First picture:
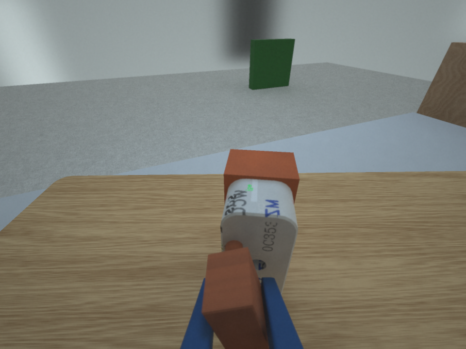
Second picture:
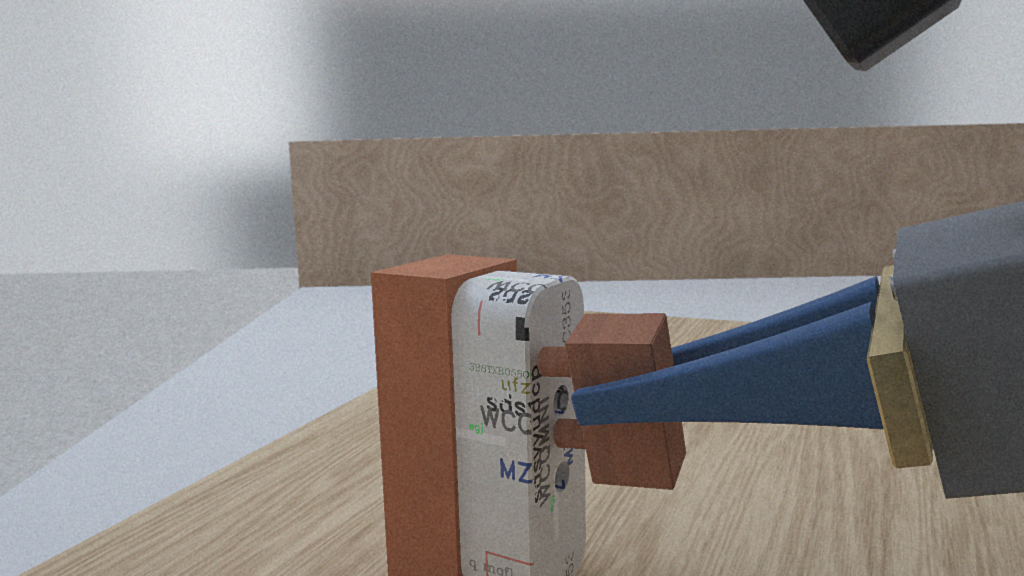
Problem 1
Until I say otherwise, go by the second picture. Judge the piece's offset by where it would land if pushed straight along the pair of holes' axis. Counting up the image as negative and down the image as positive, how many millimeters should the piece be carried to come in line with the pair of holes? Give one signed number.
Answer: +9.8 mm
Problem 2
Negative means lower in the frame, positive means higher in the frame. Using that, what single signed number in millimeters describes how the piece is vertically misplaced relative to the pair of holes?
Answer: +9.8 mm
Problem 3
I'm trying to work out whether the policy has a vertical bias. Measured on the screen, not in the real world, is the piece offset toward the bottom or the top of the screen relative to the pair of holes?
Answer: Top
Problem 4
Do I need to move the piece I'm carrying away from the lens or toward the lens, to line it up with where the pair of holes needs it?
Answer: I need to move it away from the lens.
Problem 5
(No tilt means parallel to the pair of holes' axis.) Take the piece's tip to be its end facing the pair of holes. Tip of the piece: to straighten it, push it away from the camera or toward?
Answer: Away
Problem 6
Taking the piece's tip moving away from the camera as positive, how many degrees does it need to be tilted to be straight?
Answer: 5°
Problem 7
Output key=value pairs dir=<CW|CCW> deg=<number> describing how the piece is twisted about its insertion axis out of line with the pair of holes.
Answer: dir=CCW deg=15
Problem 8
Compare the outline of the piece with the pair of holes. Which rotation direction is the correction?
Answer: Clockwise
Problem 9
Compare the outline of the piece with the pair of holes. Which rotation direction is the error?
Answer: Counterclockwise
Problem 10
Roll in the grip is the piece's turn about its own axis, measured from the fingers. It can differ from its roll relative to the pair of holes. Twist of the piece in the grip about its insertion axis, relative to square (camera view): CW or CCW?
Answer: CCW
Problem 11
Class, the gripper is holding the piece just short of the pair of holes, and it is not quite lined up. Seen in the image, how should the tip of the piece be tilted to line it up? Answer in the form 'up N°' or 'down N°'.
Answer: up 7°
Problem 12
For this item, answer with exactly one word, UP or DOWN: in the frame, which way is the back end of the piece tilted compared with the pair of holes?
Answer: UP
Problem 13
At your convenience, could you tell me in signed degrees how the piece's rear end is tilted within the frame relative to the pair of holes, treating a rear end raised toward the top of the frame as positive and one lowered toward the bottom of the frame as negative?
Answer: +7°
